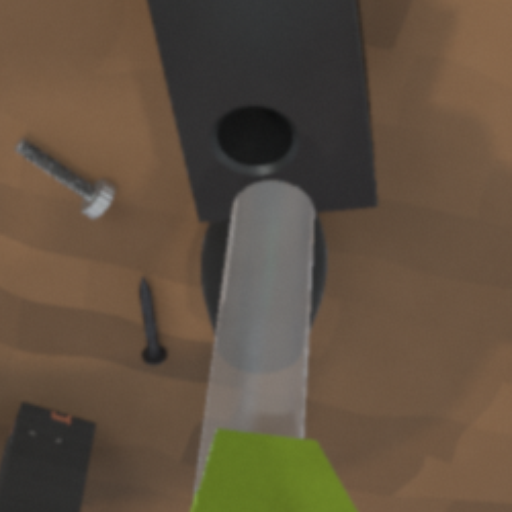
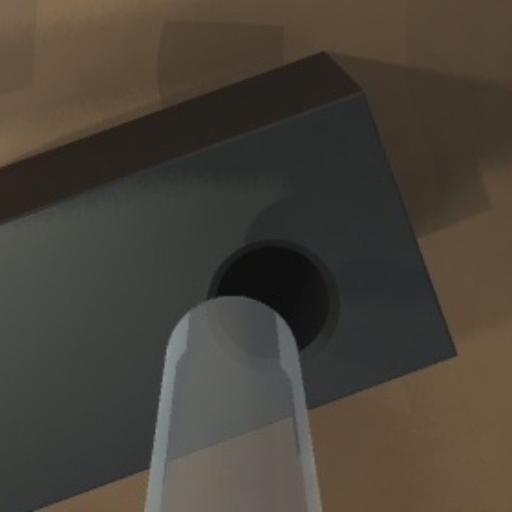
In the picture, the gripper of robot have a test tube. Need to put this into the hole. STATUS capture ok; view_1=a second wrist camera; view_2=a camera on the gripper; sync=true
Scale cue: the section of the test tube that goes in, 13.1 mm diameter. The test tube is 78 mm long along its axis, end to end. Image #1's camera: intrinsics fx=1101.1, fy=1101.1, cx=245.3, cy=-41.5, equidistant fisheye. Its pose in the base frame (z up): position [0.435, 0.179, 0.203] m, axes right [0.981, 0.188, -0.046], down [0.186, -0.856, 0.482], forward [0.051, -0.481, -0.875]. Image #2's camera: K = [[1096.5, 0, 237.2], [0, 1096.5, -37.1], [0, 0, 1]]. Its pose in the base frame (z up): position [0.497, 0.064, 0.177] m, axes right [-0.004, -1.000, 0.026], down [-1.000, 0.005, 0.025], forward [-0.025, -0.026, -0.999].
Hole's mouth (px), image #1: (254, 141)
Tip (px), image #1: (273, 208)
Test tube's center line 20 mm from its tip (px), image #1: (265, 295)
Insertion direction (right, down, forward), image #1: [0.05, -0.48, 0.88]
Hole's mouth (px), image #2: (273, 305)
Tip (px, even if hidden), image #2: (232, 356)
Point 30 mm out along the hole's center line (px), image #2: (291, 413)
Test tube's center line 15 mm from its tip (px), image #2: (232, 429)
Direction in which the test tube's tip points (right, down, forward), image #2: [-0.01, -0.06, 1.00]
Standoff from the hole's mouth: 24 mm
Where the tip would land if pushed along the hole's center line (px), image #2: (228, 281)
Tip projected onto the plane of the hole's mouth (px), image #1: (277, 120)
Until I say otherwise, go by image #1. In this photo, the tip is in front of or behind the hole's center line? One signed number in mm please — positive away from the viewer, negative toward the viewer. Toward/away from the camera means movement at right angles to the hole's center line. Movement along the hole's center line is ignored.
-5
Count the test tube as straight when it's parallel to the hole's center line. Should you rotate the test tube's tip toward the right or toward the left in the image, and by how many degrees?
Toward the left, 1.8°
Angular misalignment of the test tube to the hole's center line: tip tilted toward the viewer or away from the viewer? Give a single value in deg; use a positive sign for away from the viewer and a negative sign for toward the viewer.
1.3
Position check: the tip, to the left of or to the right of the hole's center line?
Right
